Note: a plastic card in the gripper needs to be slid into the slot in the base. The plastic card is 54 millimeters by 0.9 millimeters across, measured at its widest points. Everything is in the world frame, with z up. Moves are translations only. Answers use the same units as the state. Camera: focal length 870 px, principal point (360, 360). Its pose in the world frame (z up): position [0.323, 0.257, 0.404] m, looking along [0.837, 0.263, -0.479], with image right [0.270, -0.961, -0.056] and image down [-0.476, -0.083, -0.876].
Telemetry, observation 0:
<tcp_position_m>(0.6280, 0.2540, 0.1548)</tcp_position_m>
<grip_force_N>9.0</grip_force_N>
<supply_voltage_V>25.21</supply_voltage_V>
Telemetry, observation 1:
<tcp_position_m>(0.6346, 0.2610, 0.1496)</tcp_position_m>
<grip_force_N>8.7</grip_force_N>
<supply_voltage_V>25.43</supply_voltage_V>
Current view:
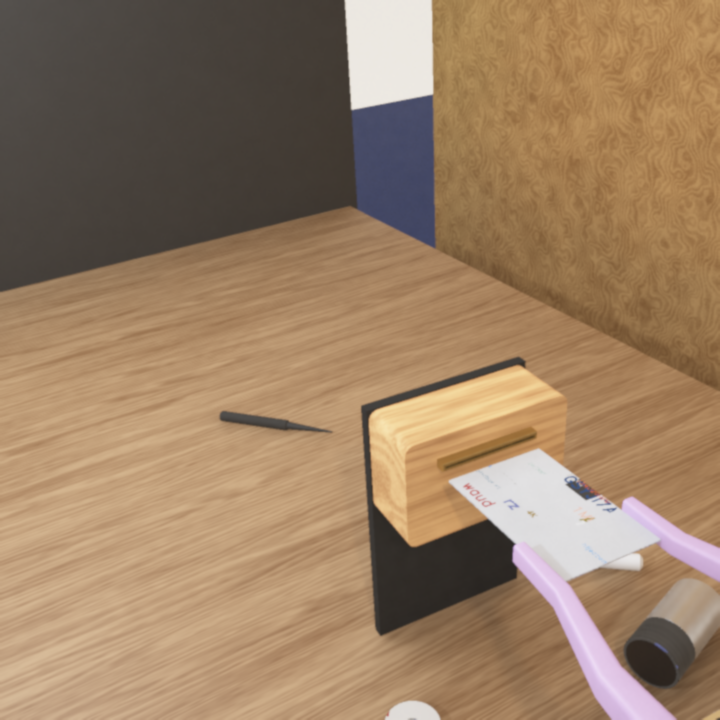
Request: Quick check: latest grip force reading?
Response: 8.7 N
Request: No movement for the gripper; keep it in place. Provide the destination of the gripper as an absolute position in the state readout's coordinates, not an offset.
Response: (0.6346, 0.2610, 0.1496)
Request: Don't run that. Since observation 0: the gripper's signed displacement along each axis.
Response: (0.0066, 0.0070, -0.0052)
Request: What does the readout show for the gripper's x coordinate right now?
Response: 0.6346
